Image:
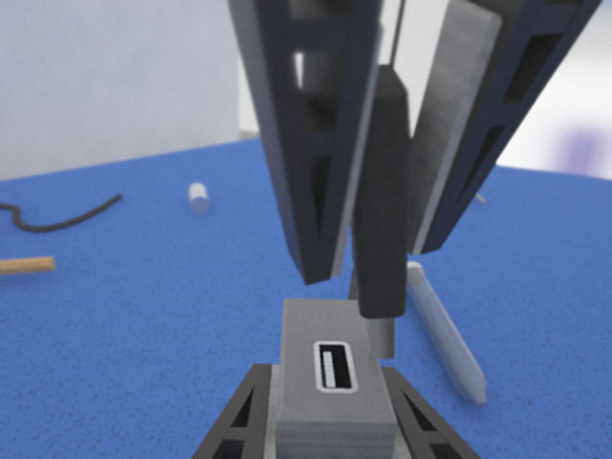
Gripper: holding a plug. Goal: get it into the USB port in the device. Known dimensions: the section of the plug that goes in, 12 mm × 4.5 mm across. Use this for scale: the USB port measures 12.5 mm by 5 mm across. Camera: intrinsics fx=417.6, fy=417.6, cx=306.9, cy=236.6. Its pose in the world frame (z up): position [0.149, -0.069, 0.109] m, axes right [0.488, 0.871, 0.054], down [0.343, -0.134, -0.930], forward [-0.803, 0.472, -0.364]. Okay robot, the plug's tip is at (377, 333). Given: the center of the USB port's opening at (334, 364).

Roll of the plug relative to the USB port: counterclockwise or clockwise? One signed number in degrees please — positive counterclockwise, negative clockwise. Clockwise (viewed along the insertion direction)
-3
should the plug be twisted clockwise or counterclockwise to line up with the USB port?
counterclockwise
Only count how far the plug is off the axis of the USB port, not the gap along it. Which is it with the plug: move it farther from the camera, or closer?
Move it closer to the camera, 6 mm.
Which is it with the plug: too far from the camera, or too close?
Too far from the camera, 6 mm.
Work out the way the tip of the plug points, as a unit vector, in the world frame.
[-0.13, 0.26, -0.96]
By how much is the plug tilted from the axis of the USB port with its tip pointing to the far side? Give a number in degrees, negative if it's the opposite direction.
+16
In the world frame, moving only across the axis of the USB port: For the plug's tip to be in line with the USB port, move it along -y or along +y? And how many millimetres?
-y, 9 mm
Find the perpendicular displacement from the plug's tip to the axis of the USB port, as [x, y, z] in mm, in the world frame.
[-0.2, -9.1, 0.1]
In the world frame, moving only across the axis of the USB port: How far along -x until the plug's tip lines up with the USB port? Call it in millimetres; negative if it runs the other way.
0
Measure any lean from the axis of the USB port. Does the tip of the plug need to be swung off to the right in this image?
No.
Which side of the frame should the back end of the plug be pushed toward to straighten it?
Right
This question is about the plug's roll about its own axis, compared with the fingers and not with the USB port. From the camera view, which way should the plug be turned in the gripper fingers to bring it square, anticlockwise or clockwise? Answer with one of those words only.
anticlockwise
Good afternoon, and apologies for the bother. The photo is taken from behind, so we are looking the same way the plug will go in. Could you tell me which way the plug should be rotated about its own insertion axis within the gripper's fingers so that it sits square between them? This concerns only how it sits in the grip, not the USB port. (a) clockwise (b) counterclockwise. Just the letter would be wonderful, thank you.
b
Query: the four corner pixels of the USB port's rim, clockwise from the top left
(318, 344), (344, 344), (352, 389), (322, 388)
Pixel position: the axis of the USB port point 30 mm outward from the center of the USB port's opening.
(348, 202)
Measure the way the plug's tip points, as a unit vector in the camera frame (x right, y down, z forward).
[0.11, 0.81, 0.57]
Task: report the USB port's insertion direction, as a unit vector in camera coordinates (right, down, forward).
[-0.05, 0.94, 0.34]
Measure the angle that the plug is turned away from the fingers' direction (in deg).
13°
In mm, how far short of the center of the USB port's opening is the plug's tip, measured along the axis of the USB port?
4 mm
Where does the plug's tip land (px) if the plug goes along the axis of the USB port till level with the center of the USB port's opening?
(375, 352)
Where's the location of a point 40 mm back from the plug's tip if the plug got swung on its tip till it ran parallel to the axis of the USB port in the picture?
(406, 107)
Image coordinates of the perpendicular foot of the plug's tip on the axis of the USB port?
(336, 345)
